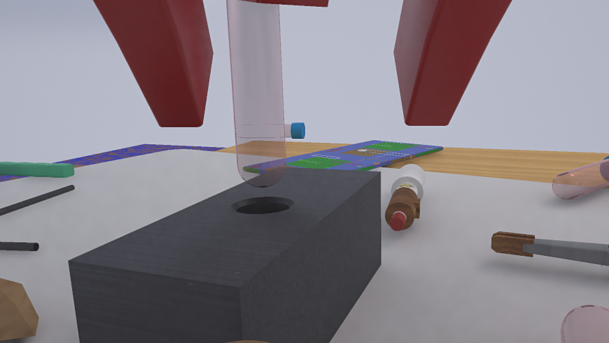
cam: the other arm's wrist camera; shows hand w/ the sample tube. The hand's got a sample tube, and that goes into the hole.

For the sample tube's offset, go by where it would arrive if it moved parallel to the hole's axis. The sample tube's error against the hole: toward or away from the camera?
Away

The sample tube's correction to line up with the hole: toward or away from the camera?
Toward
